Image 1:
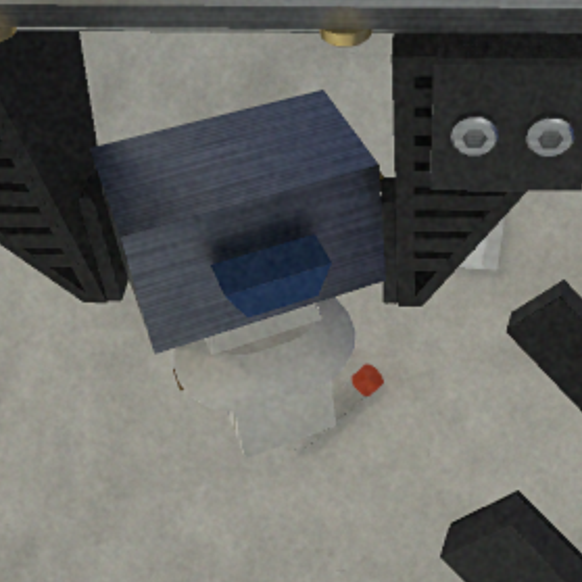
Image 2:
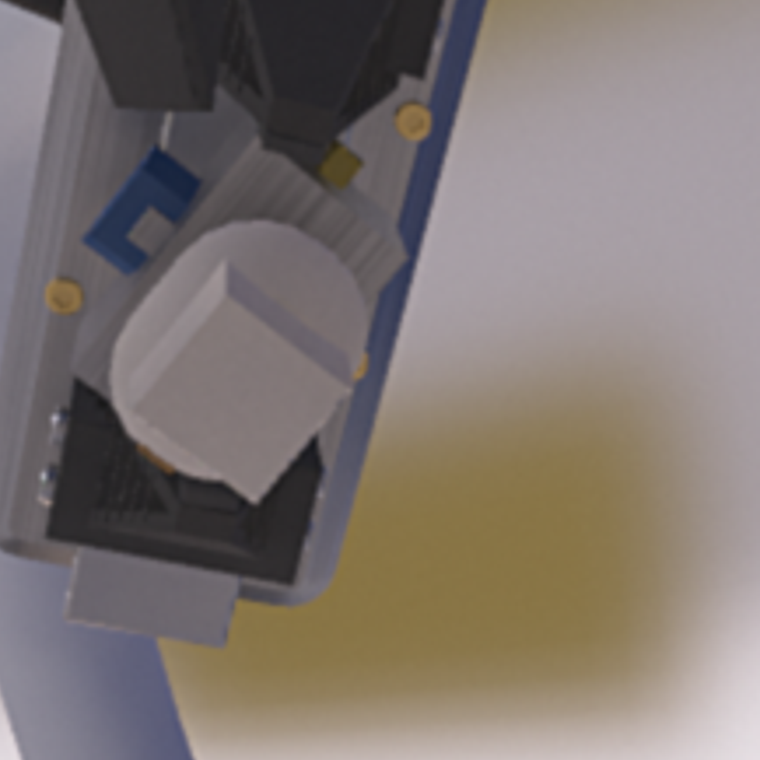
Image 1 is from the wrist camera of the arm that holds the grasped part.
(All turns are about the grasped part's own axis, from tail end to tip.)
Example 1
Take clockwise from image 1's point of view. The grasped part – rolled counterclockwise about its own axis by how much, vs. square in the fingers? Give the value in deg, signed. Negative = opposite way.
25
